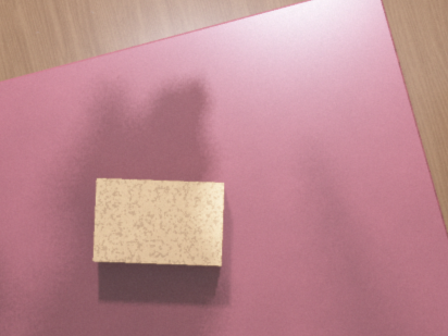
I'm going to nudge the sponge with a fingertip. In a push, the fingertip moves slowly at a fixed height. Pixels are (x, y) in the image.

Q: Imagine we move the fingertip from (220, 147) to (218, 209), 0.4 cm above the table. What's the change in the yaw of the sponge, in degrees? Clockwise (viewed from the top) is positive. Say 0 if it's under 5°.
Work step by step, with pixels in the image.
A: In the image, it goes mostly down.
The center of mass is at (159, 222).
The push's line passes right of the center of mass.
Pushing down, right of the center of mass, turns it clockwise.
Answer: 23
